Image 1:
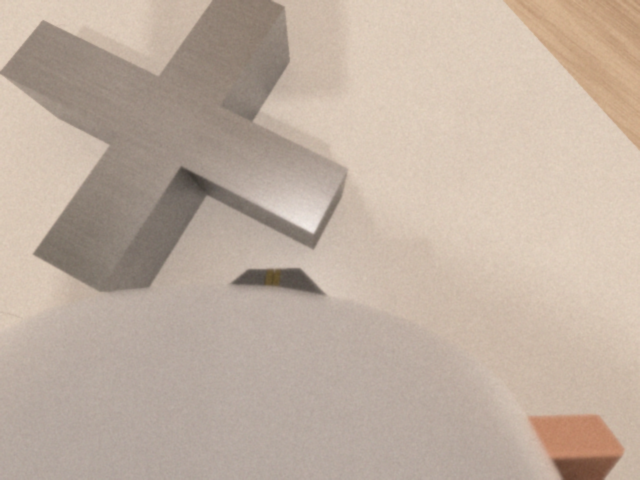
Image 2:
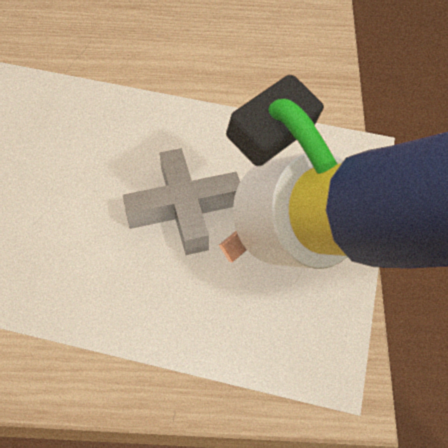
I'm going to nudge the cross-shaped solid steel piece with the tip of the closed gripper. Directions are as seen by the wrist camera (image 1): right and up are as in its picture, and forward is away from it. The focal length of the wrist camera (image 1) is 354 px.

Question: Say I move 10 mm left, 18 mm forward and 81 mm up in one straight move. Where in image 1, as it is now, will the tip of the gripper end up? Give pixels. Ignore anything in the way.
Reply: (250, 14)

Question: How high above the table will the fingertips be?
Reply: 10 mm

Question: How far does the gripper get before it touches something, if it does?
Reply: About 10 mm

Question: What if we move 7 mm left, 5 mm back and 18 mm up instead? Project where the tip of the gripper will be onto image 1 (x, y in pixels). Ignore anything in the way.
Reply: (246, 213)

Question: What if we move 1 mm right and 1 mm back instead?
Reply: (278, 283)
